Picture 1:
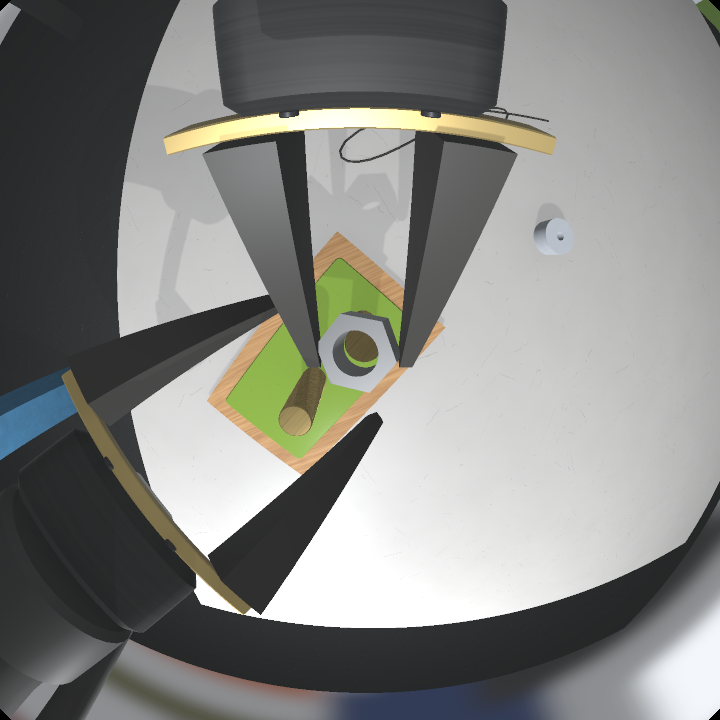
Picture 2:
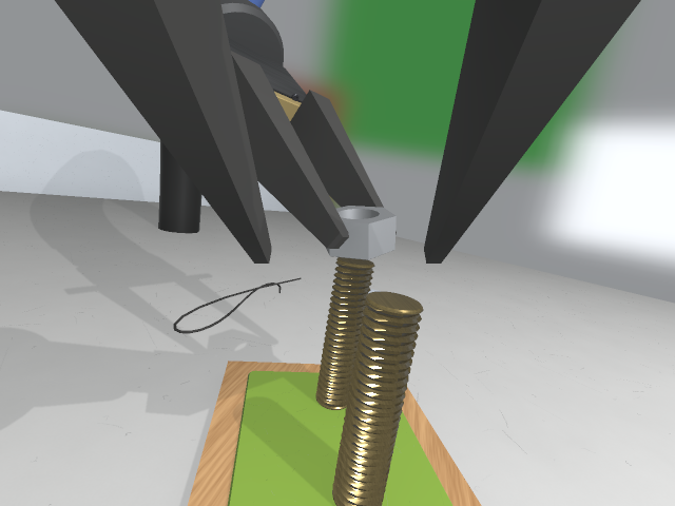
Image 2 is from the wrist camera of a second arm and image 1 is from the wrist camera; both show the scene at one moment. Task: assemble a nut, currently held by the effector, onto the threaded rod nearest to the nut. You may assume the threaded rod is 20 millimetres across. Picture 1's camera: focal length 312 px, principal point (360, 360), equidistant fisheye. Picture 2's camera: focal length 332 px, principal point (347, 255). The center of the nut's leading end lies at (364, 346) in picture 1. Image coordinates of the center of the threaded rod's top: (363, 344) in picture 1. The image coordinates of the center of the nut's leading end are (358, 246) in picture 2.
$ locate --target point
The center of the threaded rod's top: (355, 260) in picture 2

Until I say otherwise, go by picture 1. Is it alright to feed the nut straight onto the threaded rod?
Not yet. Swing the nut's rear end 14.1° to the right, pivoting on its leading end. Then slide it straight on.
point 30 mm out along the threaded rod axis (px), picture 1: (364, 358)
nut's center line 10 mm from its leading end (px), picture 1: (359, 350)
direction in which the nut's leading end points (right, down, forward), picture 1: [0.24, -0.22, 0.94]
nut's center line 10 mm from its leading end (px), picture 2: (357, 227)
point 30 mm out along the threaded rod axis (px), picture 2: (365, 200)
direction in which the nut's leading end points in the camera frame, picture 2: [0.01, 0.93, 0.36]
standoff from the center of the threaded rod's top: 7.0 mm
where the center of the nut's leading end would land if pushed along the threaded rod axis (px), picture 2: (355, 260)
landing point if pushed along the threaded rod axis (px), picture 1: (364, 343)
